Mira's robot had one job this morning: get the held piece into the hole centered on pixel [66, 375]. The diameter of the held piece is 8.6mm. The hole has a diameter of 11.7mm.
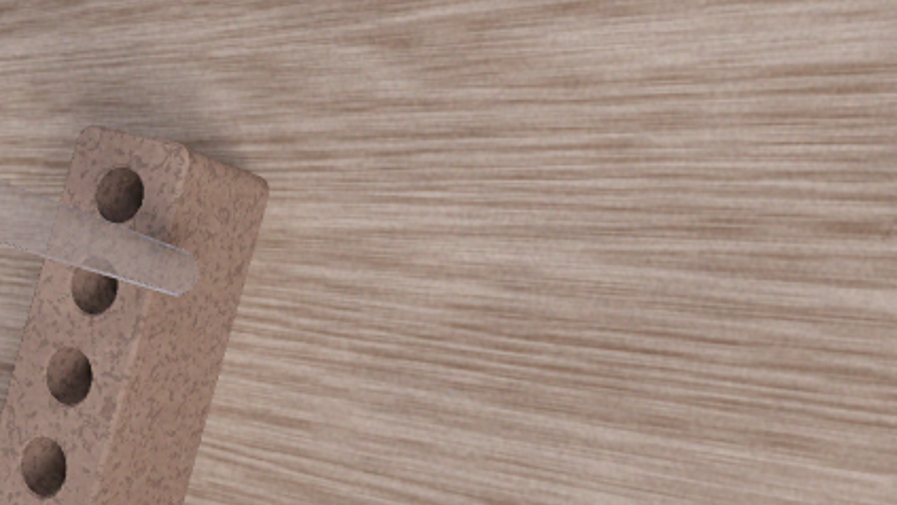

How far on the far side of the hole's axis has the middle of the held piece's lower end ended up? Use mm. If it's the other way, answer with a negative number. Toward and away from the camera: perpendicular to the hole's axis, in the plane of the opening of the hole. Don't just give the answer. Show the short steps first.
Tip at (180, 273), hole at (66, 375)
Gap along the axis ≈ 5.7 mm
Pushed straight in, it lands at (194, 276)
Its miss has a component of 120.8 px towards the camera
Scale that way ≈ 4.3 px/mm
Offset = 120.8 / 4.3 = 28.1 mm
=> -28.1
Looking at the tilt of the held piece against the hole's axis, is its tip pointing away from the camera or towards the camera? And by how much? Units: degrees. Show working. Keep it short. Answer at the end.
If it were straight, the held piece would be seen about 30° from end-on
It's seen about 30° from end-on
Its rear end leans 30 - 30 = 0°
=> 0 degrees
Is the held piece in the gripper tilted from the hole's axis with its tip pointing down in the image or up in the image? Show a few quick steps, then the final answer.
Tip at (180, 273)
50 mm back along its center line: (12, 215)
If it were straight, that would be at (8, 241)
The difference has a component of 26.1 px up in the image
At about 6.98 px/mm, that's 26.1 / 6.98 = 3.7 mm
Its rear end leans asin(3.7 / 50) = 4° that way, so its tip points down in the image
=> down
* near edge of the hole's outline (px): (90, 378)
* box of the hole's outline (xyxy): [44, 346, 90, 404]
